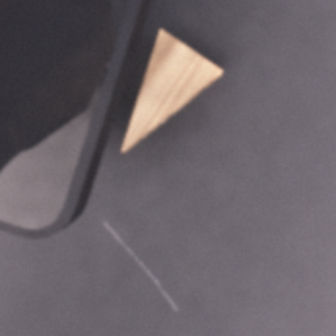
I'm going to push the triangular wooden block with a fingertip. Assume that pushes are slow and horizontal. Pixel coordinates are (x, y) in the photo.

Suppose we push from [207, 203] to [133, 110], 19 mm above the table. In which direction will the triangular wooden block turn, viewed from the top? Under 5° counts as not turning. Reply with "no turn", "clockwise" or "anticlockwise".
clockwise
